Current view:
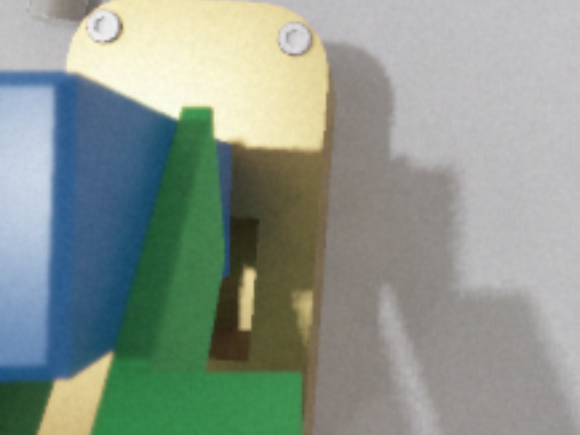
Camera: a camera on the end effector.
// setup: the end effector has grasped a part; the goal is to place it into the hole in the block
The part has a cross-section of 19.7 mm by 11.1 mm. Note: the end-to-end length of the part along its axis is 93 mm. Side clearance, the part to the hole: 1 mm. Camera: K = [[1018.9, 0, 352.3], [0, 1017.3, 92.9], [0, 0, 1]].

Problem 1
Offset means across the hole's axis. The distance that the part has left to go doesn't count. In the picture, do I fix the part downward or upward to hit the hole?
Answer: Fix it downward in the picture.
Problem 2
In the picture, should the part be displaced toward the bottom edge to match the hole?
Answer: Yes
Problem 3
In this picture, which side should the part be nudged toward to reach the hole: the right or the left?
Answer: It should be nudged toward the right.
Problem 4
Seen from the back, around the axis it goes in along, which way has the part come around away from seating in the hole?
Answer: Counterclockwise
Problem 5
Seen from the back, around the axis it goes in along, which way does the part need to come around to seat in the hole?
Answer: Clockwise
